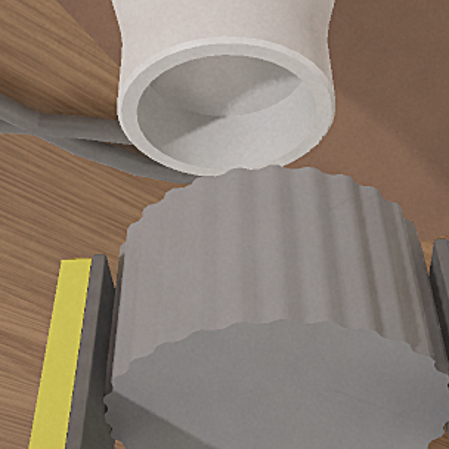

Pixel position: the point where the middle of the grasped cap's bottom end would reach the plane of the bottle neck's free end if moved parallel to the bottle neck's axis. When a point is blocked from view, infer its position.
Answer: (260,113)

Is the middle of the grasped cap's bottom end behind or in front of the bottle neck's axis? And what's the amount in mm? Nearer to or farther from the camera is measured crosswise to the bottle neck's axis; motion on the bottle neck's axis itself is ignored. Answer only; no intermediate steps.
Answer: 0 mm

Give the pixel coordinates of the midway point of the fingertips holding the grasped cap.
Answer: (270,285)

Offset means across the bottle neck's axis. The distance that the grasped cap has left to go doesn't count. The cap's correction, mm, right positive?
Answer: -5 mm

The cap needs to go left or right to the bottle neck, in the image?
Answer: Left

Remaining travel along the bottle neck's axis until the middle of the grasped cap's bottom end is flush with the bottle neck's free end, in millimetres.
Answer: 24 mm

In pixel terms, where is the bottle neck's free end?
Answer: (226,116)

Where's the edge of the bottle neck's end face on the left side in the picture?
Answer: (122,120)

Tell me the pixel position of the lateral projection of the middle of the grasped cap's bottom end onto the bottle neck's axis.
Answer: (230,270)

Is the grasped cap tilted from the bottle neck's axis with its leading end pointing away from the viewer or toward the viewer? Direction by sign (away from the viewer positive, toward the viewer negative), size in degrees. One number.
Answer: 7

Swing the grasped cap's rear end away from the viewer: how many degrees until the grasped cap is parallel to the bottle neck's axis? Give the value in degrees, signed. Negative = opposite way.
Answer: 7

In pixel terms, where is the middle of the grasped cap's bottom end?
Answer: (269,267)

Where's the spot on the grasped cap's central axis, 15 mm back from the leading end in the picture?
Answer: (276,385)

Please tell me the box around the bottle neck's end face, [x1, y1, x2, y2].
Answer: [121, 43, 331, 177]

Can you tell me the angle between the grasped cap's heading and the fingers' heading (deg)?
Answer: 0 degrees
